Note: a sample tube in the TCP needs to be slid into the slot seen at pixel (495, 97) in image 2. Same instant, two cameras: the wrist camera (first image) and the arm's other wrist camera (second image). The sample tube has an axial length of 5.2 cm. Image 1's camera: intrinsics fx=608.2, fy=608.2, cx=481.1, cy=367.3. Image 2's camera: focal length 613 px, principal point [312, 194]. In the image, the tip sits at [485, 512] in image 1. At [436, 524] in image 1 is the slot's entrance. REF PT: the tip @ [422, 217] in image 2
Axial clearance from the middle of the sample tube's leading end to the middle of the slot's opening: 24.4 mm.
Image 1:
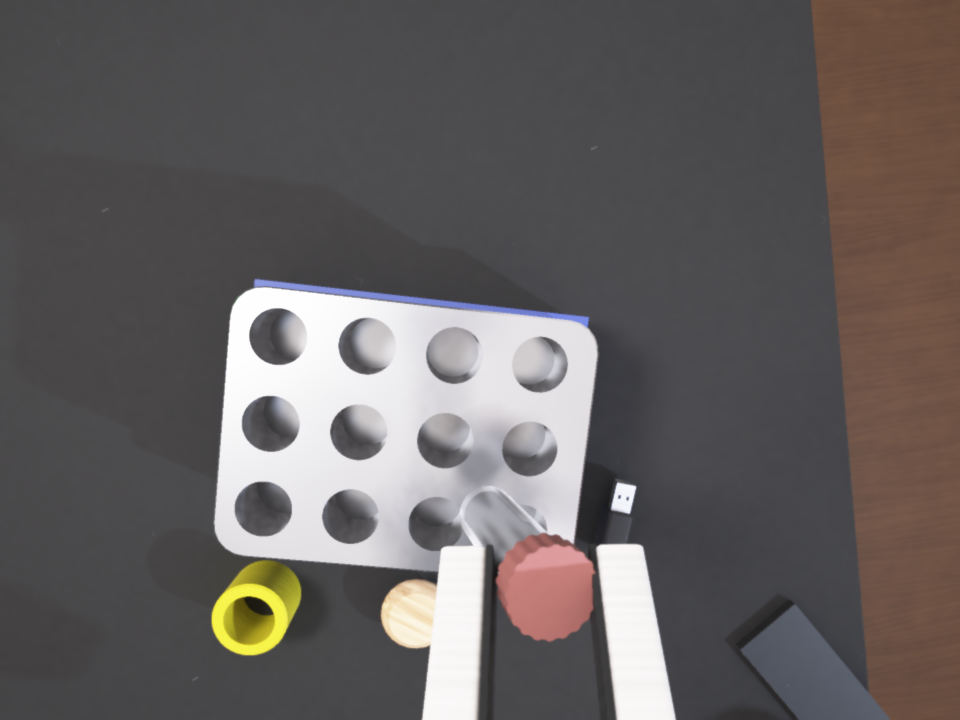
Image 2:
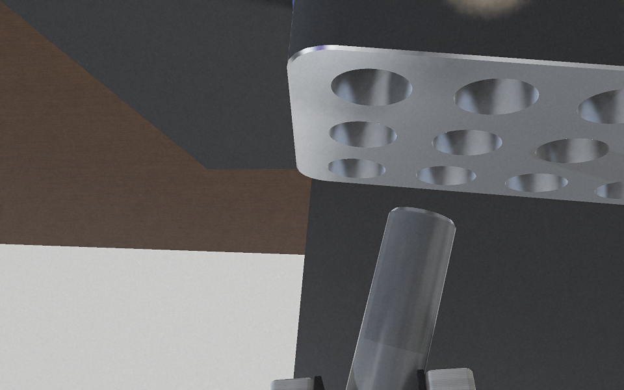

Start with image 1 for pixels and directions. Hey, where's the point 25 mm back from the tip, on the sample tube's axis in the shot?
[512, 543]
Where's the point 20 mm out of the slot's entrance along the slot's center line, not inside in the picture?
[435, 548]
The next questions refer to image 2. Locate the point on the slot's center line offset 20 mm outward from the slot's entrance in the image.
[495, 186]
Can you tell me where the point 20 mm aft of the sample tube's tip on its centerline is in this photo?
[402, 304]
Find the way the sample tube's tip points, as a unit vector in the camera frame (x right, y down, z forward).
[0.26, -0.94, 0.24]
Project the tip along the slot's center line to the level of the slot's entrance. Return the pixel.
[426, 117]
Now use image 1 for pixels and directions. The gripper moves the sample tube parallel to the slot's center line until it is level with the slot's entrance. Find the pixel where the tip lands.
[480, 487]
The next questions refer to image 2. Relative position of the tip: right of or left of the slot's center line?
left
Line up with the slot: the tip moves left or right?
right
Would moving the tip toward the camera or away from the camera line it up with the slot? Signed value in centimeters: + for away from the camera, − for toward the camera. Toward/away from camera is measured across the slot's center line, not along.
-1.01
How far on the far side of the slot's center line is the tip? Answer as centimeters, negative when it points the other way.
1.01
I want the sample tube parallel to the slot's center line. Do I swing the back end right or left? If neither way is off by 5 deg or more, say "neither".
right
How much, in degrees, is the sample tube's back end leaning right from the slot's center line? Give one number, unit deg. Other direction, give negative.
-10
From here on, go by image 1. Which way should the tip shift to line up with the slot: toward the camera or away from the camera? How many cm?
1.05 cm away
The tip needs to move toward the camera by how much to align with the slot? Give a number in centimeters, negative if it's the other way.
-1.05
